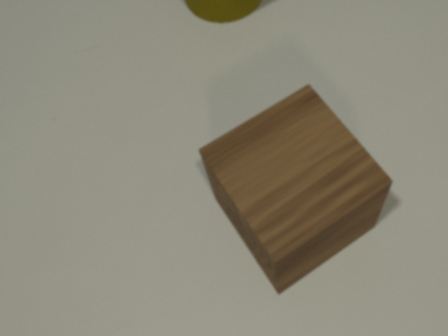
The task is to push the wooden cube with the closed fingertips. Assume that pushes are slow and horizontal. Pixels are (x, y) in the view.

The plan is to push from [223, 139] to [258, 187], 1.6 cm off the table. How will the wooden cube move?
It slides, and turns counterclockwise by about 15° (seen from above).
